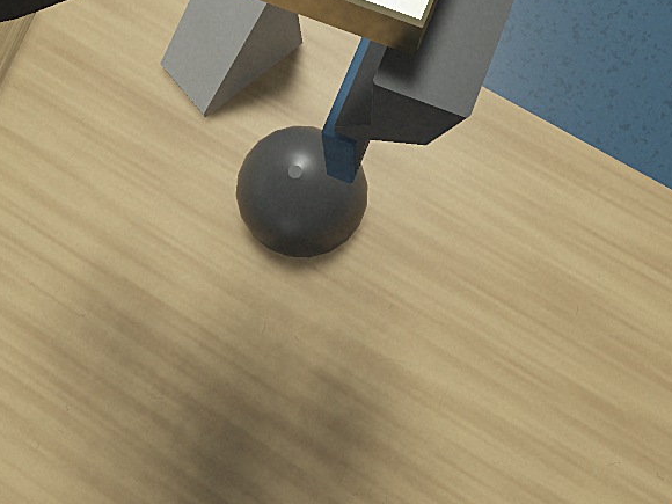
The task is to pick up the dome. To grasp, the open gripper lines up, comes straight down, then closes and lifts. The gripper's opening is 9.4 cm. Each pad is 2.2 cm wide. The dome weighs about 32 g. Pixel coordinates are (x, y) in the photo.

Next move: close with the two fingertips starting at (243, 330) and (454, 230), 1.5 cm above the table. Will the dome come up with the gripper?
No.
